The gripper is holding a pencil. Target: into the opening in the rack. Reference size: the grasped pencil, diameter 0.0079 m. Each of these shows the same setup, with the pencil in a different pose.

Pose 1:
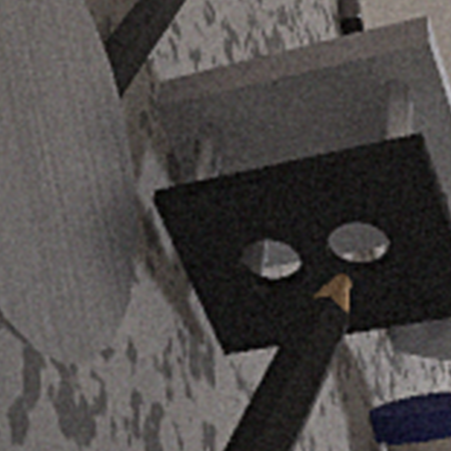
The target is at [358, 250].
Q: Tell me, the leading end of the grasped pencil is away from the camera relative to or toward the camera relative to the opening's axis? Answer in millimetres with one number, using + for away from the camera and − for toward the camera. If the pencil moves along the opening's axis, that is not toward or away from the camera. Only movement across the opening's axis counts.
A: -4.8
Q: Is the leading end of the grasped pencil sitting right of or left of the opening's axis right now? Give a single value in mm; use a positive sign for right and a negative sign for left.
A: -1.5
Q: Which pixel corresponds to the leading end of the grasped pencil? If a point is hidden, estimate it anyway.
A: [348, 269]
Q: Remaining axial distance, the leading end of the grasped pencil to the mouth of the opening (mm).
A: 10.3 mm

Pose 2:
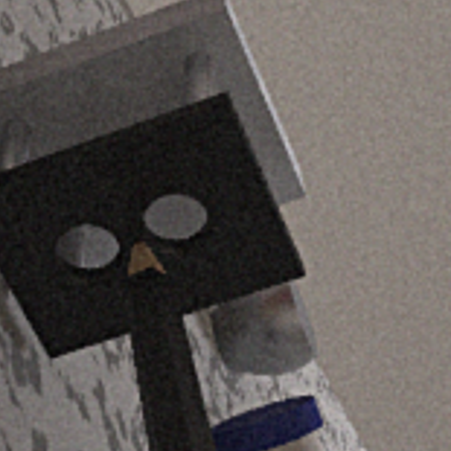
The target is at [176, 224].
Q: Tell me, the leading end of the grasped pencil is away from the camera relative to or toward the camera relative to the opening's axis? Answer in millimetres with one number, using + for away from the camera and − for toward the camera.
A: 1.8
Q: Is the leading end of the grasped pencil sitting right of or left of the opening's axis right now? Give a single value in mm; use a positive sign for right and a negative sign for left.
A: -6.2
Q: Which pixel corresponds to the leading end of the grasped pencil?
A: [137, 236]
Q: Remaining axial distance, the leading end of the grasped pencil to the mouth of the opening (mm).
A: 0.2 mm

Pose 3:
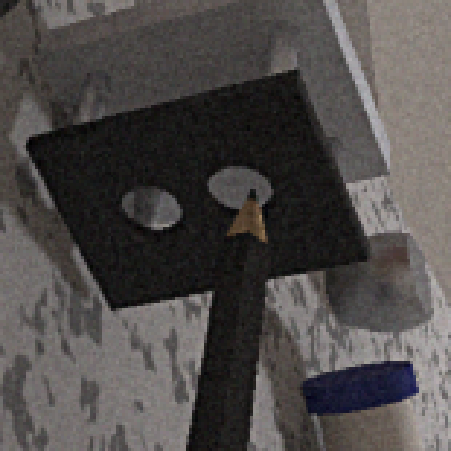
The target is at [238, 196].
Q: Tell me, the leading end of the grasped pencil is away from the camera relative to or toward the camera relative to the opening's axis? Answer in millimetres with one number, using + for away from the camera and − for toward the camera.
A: -1.6
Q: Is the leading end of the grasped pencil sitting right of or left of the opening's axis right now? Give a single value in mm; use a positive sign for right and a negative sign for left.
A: 2.1
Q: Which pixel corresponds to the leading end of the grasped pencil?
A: [253, 190]
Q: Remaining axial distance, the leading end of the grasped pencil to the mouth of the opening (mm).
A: 0.2 mm

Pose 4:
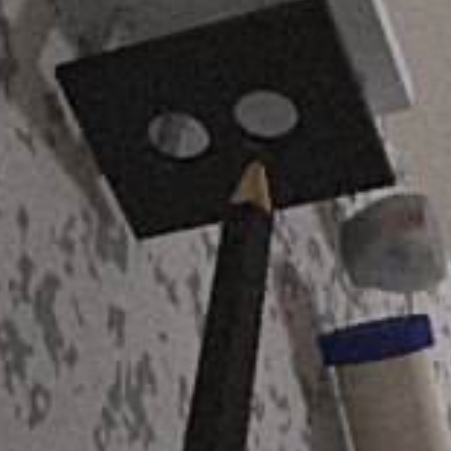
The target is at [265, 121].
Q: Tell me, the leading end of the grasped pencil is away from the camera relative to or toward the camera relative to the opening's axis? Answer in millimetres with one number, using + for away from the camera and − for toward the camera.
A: 0.0
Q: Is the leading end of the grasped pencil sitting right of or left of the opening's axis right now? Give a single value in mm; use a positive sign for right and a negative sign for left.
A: -0.4
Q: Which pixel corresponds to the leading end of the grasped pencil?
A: [258, 152]
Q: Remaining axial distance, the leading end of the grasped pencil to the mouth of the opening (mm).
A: 8.5 mm
